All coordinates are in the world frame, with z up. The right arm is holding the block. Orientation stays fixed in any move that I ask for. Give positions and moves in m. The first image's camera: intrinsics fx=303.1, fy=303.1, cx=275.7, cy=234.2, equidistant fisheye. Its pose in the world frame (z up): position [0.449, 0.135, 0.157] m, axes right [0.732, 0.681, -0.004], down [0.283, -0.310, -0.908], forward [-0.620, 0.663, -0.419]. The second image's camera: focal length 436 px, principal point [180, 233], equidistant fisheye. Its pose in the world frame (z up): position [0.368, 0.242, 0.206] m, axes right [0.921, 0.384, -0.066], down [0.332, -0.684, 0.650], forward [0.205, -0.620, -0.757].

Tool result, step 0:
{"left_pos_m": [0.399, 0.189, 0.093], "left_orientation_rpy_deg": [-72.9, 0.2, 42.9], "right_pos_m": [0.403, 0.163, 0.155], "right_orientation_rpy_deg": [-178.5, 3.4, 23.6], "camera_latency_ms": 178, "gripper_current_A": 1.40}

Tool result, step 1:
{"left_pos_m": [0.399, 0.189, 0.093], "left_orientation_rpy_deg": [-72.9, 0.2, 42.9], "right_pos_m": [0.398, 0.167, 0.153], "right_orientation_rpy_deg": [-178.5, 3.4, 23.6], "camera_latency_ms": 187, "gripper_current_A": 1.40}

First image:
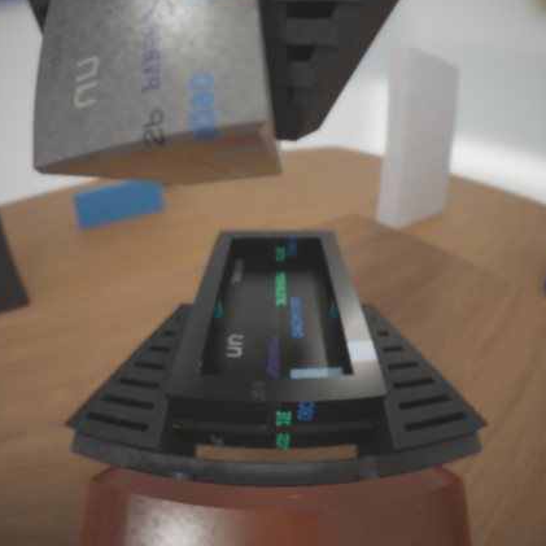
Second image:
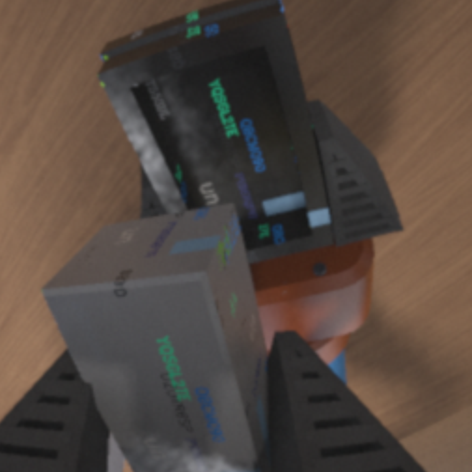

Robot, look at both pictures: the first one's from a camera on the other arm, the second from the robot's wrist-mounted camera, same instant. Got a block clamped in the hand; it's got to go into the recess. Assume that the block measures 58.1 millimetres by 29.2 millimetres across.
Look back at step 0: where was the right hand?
[0.403, 0.163, 0.155]

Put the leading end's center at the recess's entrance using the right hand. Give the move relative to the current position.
[-0.001, 0.021, -0.038]

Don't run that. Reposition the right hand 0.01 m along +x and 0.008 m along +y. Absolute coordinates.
[0.408, 0.175, 0.153]
